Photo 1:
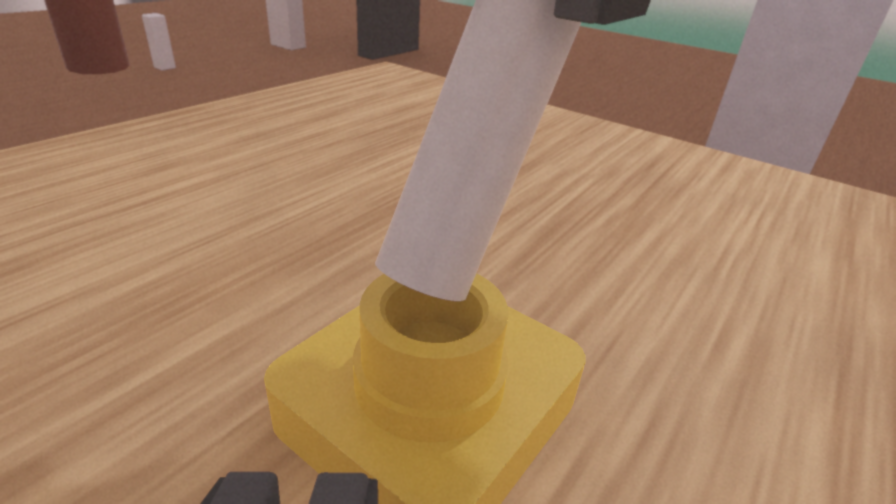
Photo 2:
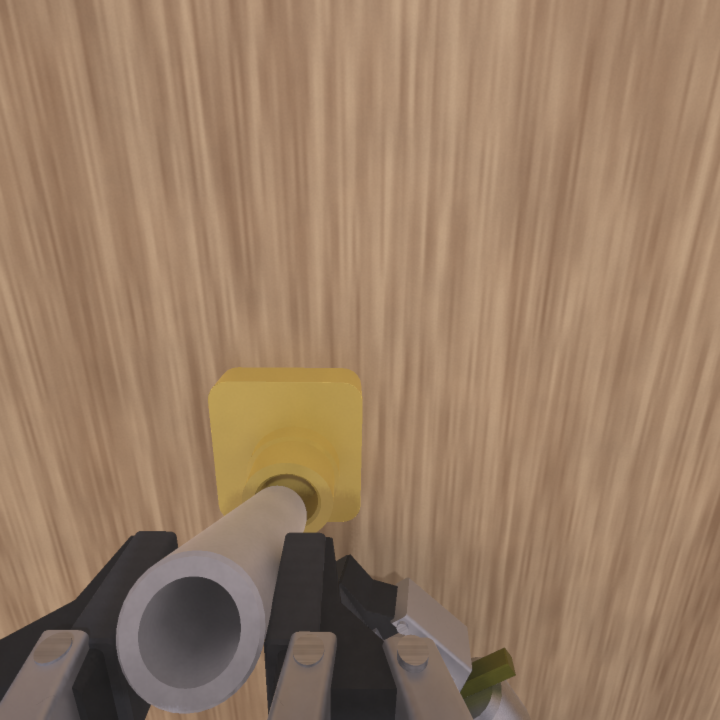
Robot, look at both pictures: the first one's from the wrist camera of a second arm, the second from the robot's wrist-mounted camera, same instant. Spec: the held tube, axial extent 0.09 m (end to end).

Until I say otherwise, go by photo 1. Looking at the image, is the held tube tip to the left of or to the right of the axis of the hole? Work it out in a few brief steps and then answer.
Tip at (421, 279), hole at (434, 305)
Gap along the axis ≈ 6.5 mm
Pushed straight in, it lands at (420, 301)
Its miss has a component of 14.6 px to the left
Scale that way ≈ 4.28 px/mm
Offset = 14.6 / 4.28 = 3.4 mm
Final answer: Left

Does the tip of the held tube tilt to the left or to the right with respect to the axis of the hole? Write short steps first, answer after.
Tip at (421, 279)
50 mm back along its center line: (506, 65)
If it were straight, that would be at (431, 48)
The difference has a component of 81.4 px to the right
At about 5.16 px/mm, that's 81.4 / 5.16 = 15.8 mm
Its back end leans asin(15.8 / 50) = 18° that way, so its tip points to the left
Final answer: Left

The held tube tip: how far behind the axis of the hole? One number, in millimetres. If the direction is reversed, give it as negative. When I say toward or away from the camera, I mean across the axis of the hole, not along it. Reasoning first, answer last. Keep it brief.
Photo 1: tip at (421, 279), hole at (434, 305)
Photo 2: tip at (276, 517), hole at (287, 502)
Let g be the gap along the axis, d the offset away from photo 1's camera, and s the offset to the right in photo 1
s ≈ -3.4 mm
In photo 1 it looks 5.7 mm out along the axis: 0.78 g + 0.63 d + 0.01 s = 5.7
In photo 2 it looks 5.6 mm out along the axis: 0.62 g - 0.51 d - 0.6 s = 5.6
Solving: g = 6.6 mm, d = 1.0 mm
Final answer: 1.0

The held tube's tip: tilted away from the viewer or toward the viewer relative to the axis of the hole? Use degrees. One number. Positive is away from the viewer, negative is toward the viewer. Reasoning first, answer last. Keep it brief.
If it were straight, the held tube would be seen about 54° from end-on
It's seen about 77° from end-on
Its back end leans 77 - 54 = 23° away from the viewer, so its tip points toward the viewer
Final answer: -23
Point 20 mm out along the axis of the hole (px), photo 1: (439, 231)
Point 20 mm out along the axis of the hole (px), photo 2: (279, 541)
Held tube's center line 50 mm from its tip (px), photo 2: (247, 555)
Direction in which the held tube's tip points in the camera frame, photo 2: [-0.03, 0.19, 0.98]
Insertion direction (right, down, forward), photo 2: [-0.01, -0.31, 0.95]
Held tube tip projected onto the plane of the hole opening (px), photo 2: (279, 505)
